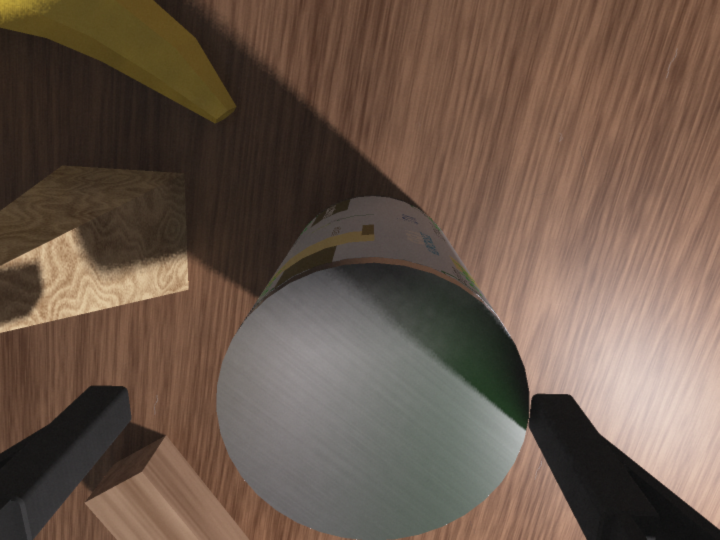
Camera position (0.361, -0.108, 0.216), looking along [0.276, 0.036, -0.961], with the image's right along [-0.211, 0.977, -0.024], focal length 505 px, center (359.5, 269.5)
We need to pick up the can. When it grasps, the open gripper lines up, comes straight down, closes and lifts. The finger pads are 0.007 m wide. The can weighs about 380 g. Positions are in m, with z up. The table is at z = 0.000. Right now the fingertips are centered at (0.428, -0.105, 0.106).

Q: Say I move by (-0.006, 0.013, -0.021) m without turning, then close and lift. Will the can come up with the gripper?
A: Yes

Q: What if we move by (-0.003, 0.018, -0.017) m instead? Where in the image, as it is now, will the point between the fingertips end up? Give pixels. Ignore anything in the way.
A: (399, 378)

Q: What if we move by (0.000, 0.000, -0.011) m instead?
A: (331, 384)

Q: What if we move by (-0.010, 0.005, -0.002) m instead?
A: (357, 370)

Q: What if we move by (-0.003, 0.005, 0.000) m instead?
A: (351, 402)

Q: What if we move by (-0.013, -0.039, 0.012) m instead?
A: (153, 349)

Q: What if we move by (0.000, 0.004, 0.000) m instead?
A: (344, 410)

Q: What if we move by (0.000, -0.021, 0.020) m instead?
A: (219, 438)

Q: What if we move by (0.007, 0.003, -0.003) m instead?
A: (334, 425)
